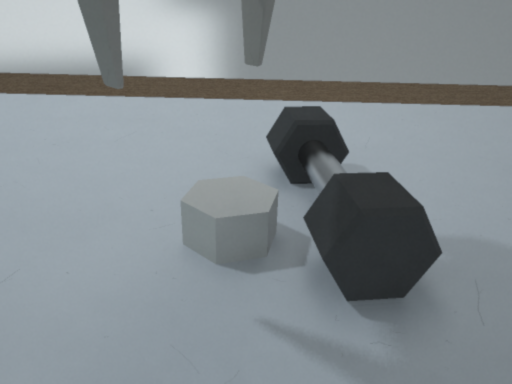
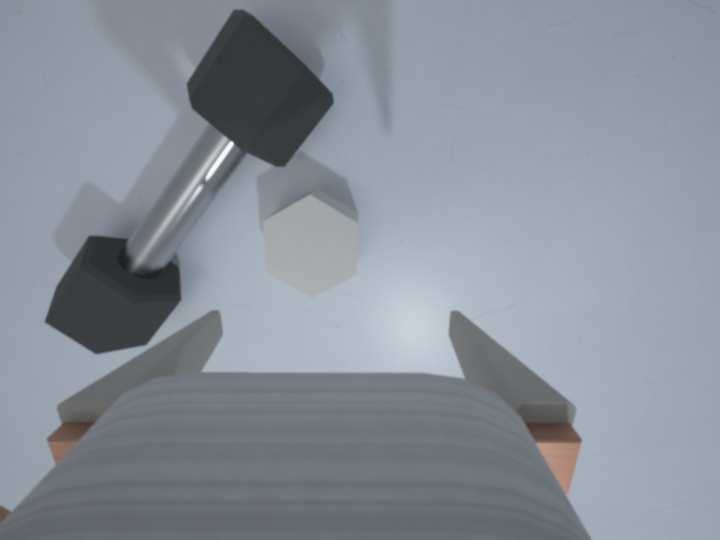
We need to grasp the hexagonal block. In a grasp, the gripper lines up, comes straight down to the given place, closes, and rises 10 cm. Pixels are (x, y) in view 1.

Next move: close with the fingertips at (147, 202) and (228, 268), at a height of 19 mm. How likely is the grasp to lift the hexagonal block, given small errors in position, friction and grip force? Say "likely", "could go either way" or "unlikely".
unlikely
